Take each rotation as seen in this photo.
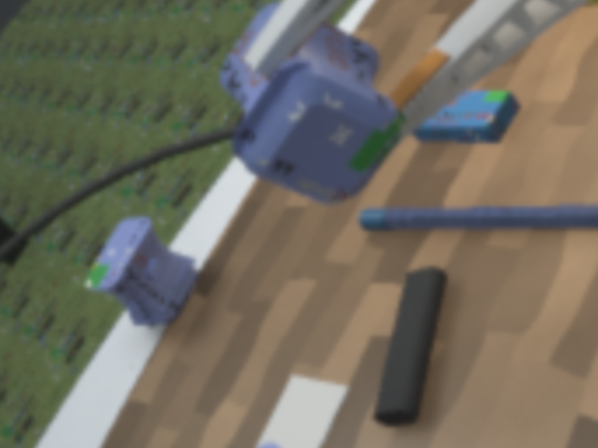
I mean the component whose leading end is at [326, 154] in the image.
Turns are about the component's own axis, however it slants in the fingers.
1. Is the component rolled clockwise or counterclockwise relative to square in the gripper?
Counterclockwise
